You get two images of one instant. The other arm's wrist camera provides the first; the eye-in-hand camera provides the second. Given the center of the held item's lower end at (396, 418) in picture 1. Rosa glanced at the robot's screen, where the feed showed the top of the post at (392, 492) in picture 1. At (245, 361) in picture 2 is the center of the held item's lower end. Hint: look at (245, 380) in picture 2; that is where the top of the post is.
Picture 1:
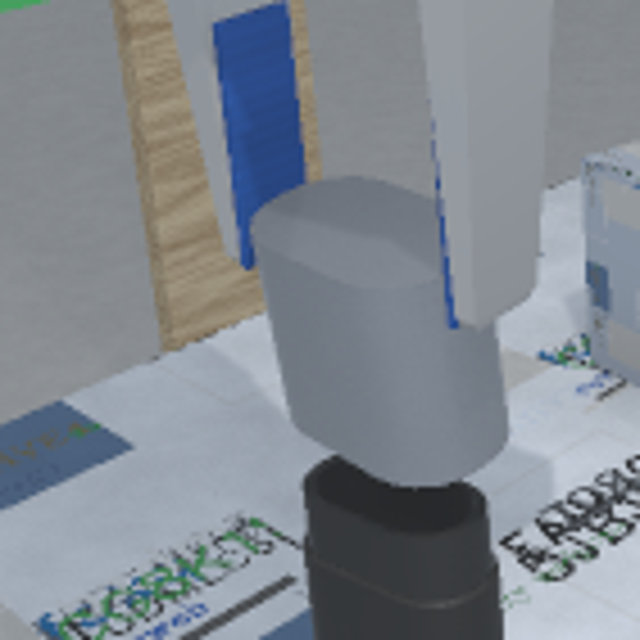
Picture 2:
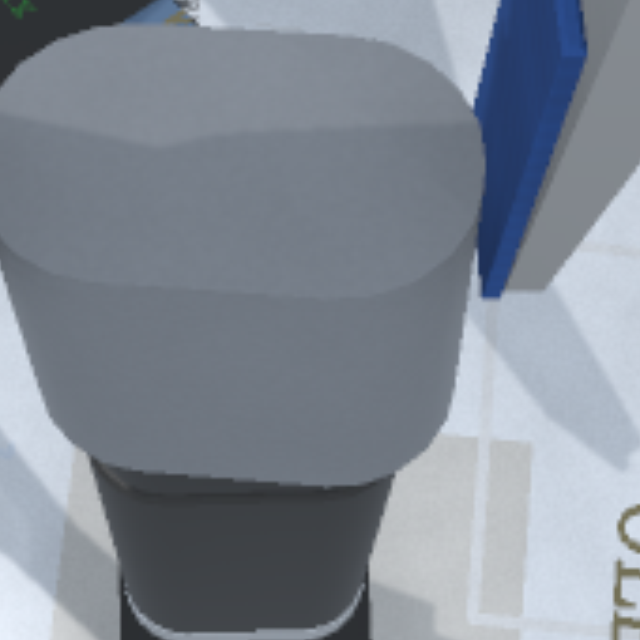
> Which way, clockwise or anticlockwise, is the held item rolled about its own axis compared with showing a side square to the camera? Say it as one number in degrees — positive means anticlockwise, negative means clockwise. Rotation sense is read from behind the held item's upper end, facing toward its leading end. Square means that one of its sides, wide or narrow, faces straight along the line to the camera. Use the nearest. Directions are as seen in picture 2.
-10

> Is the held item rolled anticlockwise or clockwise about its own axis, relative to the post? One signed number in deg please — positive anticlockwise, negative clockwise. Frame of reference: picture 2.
-8

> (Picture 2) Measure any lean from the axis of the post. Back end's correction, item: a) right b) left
a

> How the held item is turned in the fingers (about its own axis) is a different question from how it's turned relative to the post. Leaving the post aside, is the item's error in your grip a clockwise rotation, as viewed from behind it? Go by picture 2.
Yes

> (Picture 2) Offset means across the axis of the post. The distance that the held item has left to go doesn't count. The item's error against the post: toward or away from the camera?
Toward

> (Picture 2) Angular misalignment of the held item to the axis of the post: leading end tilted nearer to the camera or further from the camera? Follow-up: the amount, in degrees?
8° nearer

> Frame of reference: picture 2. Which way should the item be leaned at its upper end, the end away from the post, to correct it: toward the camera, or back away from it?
Toward the camera

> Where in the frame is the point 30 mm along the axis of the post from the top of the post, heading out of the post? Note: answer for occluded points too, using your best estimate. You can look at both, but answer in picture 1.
(375, 313)

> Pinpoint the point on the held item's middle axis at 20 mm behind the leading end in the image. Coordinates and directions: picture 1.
(377, 306)

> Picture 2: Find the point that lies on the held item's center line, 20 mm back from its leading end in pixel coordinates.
(235, 245)

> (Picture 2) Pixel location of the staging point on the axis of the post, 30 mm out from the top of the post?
(245, 257)

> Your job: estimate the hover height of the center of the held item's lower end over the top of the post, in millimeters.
11.7

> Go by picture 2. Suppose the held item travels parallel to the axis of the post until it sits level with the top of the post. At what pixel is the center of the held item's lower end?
(245, 403)

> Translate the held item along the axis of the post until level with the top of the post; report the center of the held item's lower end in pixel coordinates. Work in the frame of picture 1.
(402, 485)

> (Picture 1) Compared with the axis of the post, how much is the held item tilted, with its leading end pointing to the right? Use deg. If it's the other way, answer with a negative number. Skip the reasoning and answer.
4

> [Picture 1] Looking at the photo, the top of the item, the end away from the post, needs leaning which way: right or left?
right

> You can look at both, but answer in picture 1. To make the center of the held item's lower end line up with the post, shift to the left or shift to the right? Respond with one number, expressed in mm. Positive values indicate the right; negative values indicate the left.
-1.6
